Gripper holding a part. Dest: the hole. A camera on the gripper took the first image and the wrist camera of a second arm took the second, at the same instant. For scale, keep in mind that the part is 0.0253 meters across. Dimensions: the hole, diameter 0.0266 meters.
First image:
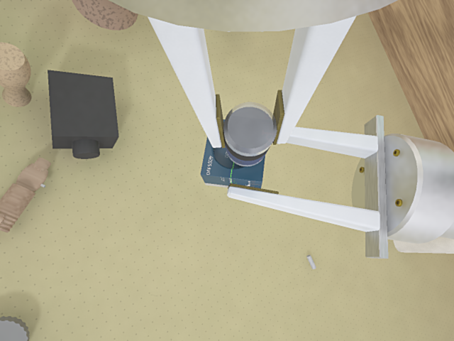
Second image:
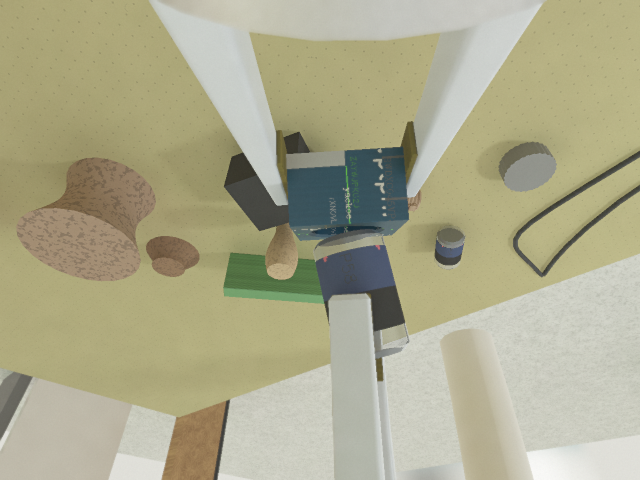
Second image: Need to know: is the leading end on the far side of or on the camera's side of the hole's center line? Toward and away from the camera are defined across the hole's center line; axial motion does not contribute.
Camera's side

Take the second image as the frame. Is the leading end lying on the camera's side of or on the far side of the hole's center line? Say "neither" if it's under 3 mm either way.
Camera's side

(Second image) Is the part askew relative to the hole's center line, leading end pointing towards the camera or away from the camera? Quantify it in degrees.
Away, 3°

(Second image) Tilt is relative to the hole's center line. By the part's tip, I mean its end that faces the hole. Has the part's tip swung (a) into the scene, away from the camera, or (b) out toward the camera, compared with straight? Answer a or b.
a
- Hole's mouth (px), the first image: x=234, y=147
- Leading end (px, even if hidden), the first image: x=246, y=146
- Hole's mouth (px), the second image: x=346, y=232
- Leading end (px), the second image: x=346, y=238
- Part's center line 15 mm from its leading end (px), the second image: x=356, y=279
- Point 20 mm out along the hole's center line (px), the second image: x=349, y=285
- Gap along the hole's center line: 3.2 mm
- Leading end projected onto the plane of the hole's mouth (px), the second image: x=345, y=229
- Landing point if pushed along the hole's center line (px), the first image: x=246, y=148

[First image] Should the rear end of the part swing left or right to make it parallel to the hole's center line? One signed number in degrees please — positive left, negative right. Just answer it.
+2

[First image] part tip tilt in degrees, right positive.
-2
